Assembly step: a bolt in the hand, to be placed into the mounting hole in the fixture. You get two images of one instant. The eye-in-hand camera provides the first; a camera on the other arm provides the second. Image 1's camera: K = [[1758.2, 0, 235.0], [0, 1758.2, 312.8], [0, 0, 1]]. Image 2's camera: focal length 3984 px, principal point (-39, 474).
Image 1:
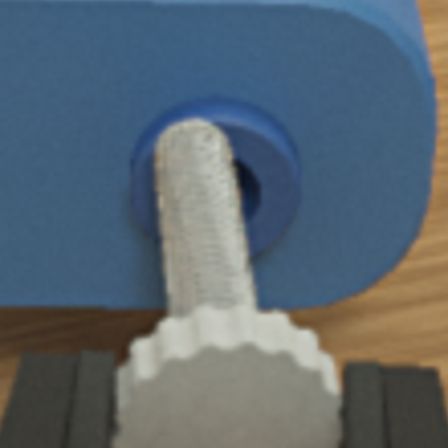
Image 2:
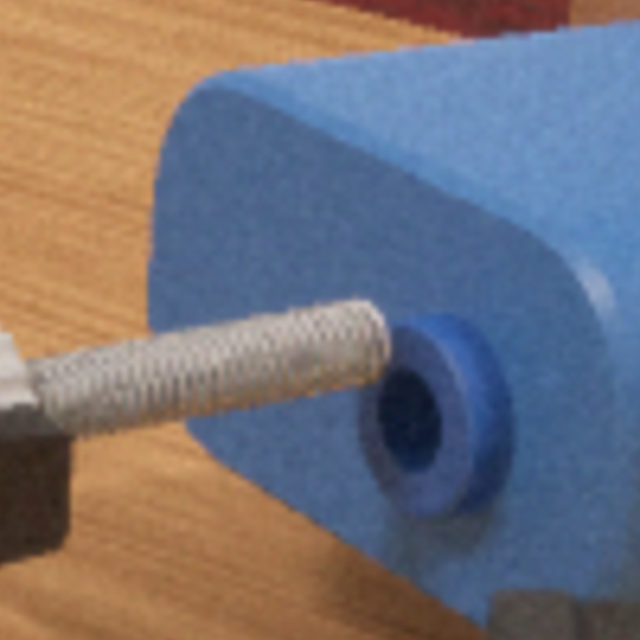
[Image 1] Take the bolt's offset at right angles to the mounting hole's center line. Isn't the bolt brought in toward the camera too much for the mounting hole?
Yes
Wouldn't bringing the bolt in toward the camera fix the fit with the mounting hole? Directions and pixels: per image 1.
No
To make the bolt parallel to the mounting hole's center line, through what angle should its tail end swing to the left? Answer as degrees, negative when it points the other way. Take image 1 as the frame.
4
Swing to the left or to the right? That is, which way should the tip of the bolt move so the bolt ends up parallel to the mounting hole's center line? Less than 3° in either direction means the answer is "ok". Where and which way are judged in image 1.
right
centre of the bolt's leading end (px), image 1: (192, 152)
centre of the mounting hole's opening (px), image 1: (215, 194)
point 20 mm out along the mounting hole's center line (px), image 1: (217, 338)
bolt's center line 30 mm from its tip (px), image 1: (222, 382)
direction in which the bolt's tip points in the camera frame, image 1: [-0.09, -0.56, 0.82]
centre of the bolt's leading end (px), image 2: (363, 341)
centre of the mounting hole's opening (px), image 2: (409, 421)
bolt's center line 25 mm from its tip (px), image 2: (62, 398)
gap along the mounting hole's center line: 3.0 mm
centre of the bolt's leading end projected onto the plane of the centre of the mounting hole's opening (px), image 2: (399, 335)
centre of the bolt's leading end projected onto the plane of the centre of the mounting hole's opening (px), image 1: (192, 133)
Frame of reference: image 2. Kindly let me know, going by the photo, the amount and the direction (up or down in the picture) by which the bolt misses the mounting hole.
Up, 5.9 mm
